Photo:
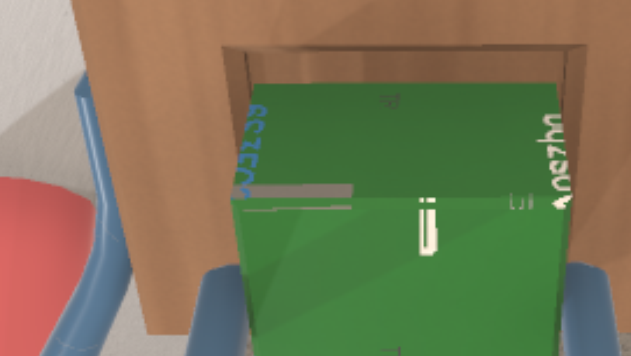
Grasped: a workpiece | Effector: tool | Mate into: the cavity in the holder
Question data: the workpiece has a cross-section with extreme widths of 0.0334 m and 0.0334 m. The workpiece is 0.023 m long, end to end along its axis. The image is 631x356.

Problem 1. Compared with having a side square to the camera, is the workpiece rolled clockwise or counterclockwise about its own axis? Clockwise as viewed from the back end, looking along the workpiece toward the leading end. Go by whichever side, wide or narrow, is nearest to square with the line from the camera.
Counterclockwise
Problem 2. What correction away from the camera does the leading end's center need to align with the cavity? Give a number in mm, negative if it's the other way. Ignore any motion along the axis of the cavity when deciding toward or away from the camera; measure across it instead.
0
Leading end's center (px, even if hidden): (408, 198)
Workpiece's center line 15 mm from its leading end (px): (406, 280)
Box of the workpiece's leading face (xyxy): [263, 84, 547, 296]
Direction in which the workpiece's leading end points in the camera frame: [-0.01, -0.66, 0.75]
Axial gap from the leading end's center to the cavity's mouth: 1 mm
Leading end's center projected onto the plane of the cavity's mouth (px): (409, 191)
